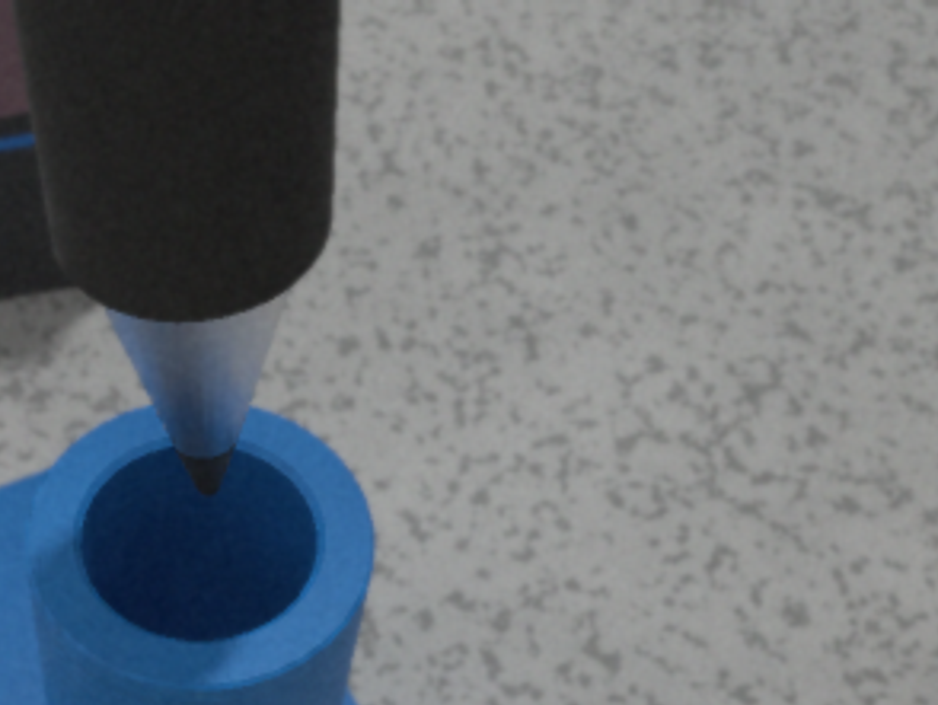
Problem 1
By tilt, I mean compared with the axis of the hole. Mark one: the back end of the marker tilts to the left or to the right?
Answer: left
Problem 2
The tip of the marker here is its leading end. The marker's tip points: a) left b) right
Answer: b
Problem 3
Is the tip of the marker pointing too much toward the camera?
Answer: Yes
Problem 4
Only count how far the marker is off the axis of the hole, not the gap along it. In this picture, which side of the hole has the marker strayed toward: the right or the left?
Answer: It has strayed toward the right.
